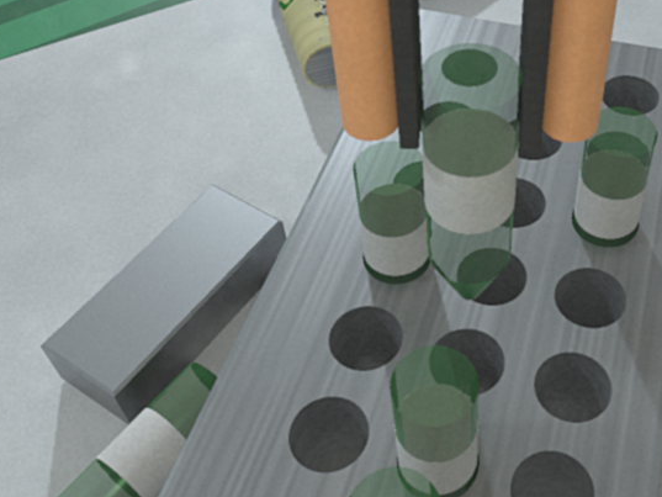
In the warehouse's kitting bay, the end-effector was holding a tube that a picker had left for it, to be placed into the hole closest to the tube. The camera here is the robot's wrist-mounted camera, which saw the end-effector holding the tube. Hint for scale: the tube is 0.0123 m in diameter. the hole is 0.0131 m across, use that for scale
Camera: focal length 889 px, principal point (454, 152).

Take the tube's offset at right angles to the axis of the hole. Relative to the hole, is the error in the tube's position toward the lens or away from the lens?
Away from the lens

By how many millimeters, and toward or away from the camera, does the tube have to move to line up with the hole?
1 mm toward the camera.

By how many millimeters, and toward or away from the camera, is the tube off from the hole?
1 mm away from the camera.
